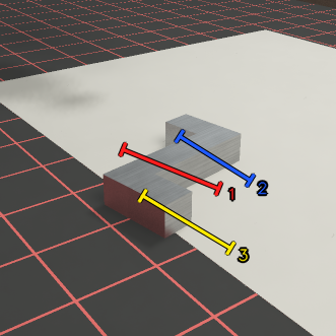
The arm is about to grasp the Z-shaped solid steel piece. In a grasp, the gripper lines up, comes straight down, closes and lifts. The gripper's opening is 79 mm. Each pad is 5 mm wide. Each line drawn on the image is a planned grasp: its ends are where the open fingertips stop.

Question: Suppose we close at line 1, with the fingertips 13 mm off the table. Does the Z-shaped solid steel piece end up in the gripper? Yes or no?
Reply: Yes
